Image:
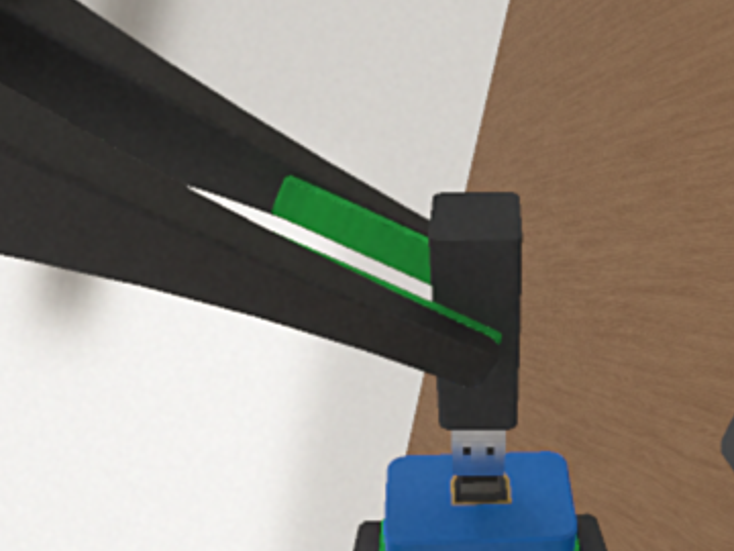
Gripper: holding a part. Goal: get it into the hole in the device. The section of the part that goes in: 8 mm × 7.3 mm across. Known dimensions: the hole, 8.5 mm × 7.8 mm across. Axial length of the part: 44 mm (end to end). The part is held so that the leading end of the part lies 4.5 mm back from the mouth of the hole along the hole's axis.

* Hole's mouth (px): (480, 484)
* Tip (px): (479, 459)
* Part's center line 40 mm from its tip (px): (476, 242)
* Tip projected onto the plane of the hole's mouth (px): (479, 478)
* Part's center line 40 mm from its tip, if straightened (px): (478, 235)
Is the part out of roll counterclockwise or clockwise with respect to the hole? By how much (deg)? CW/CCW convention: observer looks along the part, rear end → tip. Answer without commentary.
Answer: Clockwise, 3 deg
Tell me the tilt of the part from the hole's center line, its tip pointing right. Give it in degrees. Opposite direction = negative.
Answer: 0
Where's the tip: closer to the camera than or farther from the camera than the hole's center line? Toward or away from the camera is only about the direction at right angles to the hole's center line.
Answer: Farther
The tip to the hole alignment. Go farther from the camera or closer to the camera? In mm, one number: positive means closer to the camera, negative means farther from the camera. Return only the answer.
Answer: 1
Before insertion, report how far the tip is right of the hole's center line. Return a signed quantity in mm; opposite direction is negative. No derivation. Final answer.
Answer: 0
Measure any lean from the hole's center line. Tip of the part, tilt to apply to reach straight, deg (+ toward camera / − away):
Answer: 2°
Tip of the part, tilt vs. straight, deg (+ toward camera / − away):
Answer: -2°
